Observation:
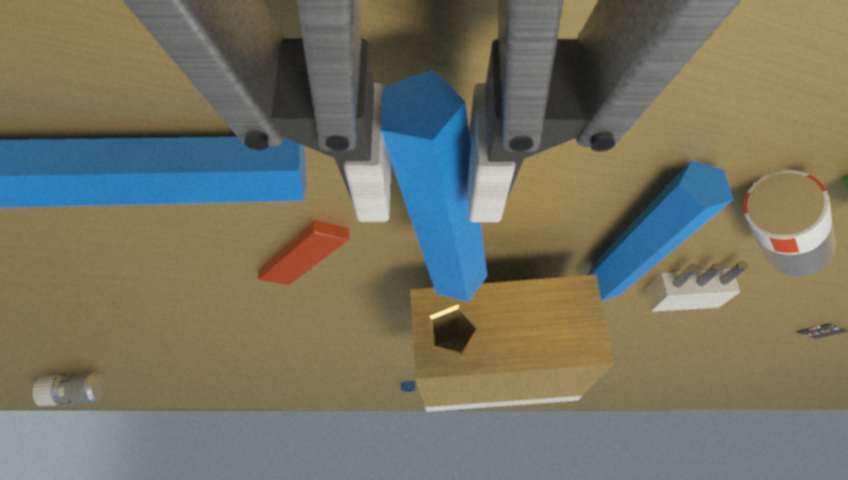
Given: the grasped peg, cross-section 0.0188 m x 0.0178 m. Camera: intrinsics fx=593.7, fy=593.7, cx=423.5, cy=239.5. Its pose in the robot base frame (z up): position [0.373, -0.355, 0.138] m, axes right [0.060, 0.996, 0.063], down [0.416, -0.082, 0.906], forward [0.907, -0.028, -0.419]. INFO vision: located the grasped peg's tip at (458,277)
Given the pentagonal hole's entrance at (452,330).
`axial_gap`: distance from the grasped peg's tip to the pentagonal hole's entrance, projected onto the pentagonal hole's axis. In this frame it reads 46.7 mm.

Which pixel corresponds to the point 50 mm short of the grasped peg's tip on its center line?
(442,207)
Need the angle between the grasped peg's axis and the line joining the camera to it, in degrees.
23°
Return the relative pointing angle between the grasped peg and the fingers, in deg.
8°
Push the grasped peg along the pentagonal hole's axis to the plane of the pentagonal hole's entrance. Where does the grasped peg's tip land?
(459,316)
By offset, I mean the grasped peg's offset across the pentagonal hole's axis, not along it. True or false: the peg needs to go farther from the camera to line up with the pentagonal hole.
False
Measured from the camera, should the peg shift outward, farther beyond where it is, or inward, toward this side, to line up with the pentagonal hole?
Inward
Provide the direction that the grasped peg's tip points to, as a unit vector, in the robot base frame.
[1.00, 0.08, 0.04]
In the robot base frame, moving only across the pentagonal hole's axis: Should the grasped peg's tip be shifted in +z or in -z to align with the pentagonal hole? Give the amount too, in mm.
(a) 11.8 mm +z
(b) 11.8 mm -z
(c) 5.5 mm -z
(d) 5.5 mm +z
d
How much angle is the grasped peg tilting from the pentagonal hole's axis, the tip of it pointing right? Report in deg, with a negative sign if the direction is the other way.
5
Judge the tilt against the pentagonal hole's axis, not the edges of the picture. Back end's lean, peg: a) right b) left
b
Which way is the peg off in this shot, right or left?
It's off to the right.
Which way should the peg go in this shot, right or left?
It should go left.
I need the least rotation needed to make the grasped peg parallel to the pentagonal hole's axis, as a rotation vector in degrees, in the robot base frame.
[0, 2, -5]
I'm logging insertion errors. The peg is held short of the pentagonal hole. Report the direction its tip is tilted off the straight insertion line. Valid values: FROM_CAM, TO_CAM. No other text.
TO_CAM
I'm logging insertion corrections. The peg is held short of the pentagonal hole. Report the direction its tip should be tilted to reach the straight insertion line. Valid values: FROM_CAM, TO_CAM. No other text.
FROM_CAM
